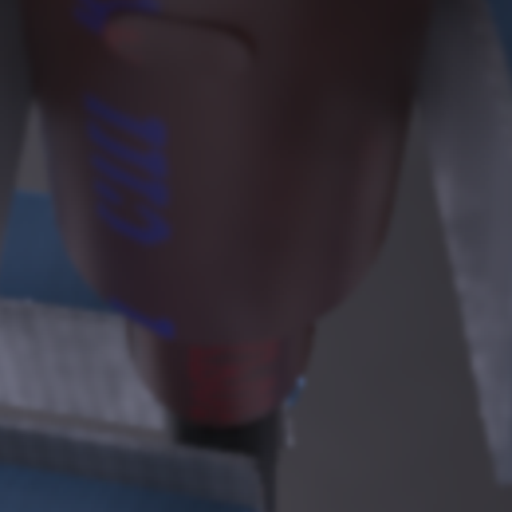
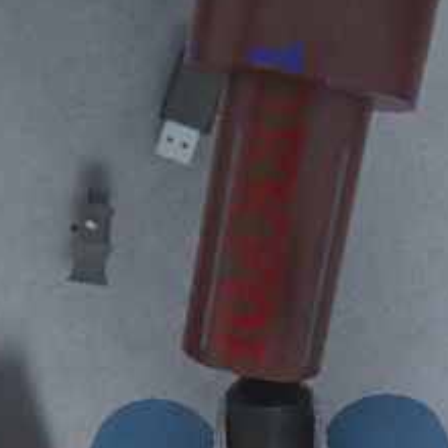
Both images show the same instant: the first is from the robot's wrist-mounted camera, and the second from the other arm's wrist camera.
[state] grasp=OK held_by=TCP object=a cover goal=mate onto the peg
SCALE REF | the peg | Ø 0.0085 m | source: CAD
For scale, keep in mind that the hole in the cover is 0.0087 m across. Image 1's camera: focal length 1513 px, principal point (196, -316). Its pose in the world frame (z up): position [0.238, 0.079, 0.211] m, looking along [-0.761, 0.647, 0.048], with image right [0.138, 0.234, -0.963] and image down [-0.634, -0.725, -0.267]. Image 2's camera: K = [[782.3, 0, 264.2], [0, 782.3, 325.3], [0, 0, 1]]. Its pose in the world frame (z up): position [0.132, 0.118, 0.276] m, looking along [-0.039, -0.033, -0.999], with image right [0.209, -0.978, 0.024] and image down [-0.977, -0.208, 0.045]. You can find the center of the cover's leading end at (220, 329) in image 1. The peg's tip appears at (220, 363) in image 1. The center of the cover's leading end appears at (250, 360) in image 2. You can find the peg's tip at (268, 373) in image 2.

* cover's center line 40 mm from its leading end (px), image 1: (224, 39)
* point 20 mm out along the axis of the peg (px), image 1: (219, 185)
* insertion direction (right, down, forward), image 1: [0.01, 0.83, 0.56]
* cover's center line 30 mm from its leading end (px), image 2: (310, 29)
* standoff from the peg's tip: 1 mm
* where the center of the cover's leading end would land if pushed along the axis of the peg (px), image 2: (251, 374)
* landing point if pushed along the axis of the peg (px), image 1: (220, 341)

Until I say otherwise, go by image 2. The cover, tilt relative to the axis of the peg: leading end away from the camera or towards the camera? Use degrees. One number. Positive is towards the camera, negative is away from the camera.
+3

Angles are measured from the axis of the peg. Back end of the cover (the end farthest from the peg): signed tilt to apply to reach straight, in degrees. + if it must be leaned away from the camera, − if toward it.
-3°

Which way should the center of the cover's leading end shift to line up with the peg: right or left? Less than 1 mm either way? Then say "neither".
right

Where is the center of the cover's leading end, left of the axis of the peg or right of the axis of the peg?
left
